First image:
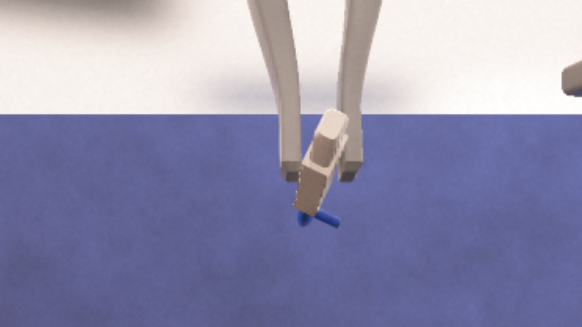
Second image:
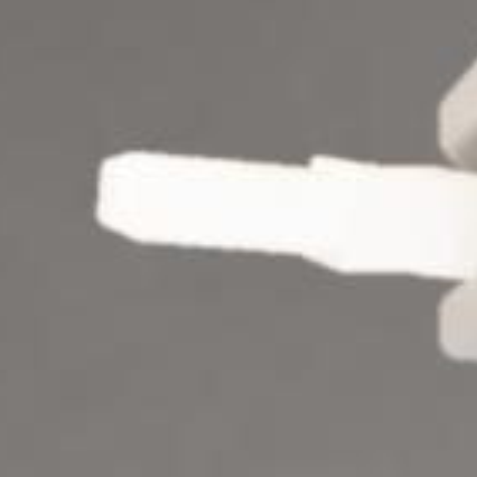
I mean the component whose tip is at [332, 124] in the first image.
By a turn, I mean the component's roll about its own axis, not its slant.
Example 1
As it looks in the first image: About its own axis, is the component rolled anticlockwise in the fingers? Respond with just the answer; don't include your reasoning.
no
